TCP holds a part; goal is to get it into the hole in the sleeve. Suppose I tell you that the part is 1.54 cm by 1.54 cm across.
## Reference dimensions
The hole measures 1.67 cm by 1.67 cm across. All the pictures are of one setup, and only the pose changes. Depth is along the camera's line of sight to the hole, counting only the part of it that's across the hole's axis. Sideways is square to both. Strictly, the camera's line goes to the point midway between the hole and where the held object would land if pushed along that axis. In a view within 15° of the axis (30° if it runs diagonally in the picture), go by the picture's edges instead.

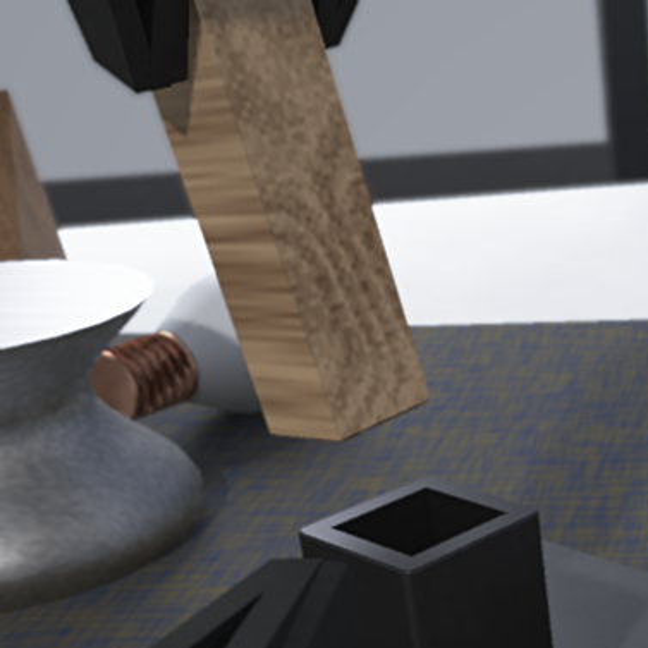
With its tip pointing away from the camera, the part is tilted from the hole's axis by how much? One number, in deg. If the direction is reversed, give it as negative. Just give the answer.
-4
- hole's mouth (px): (419, 520)
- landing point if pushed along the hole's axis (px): (365, 502)

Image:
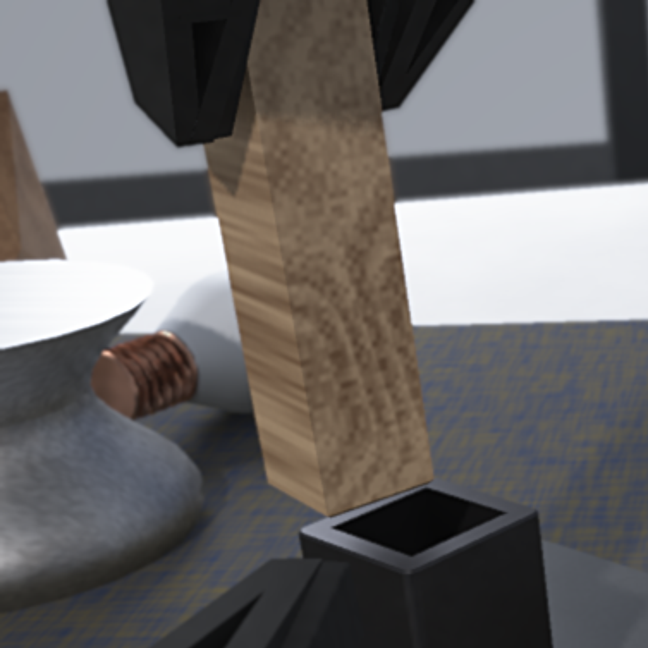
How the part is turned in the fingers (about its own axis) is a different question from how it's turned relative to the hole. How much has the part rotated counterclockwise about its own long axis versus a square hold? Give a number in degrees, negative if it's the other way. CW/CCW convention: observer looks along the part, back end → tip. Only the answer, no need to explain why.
-9
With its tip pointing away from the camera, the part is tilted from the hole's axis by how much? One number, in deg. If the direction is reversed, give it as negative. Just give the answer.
1
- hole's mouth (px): (419, 520)
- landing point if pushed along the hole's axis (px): (359, 530)

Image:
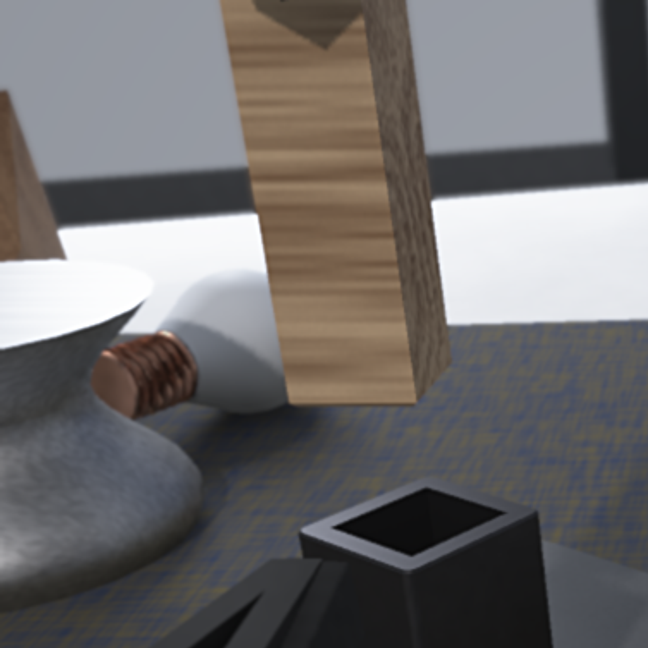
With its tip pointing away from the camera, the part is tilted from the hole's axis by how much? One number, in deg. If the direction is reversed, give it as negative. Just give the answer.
0
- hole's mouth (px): (419, 520)
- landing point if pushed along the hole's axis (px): (399, 548)

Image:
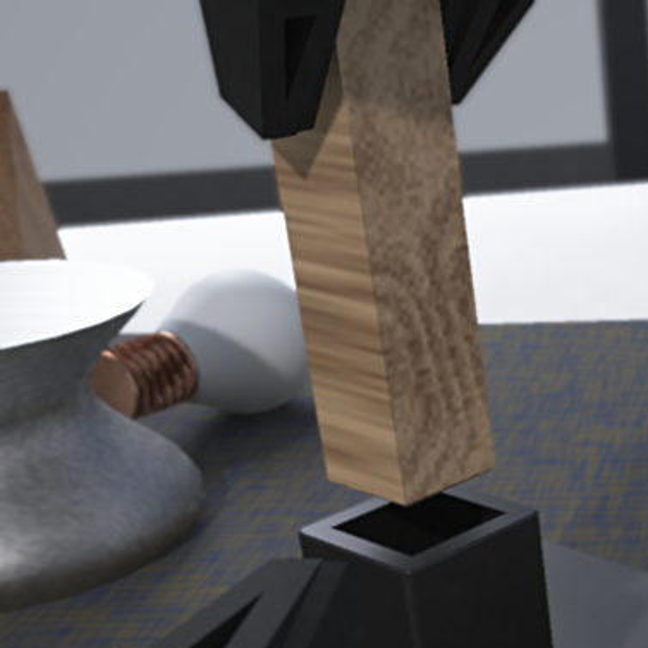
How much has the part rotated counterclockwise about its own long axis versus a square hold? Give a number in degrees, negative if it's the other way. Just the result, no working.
0
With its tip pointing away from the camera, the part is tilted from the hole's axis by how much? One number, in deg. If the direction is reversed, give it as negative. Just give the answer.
0
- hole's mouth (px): (419, 520)
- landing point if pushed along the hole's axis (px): (419, 520)

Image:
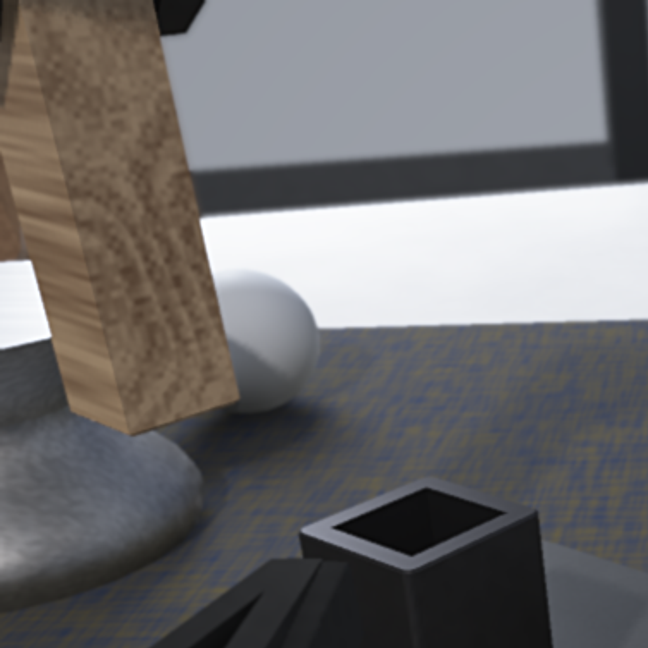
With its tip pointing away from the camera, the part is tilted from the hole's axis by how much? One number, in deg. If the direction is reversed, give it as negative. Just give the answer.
0
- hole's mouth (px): (419, 520)
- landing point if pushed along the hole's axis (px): (180, 517)
